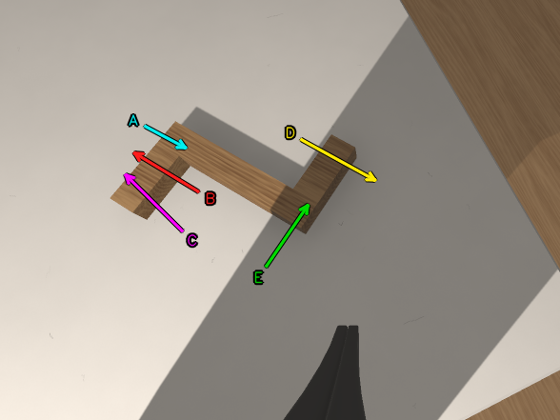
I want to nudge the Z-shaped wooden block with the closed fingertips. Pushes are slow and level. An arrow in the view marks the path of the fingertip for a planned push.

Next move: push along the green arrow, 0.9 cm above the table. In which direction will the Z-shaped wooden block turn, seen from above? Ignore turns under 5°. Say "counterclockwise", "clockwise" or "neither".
counterclockwise
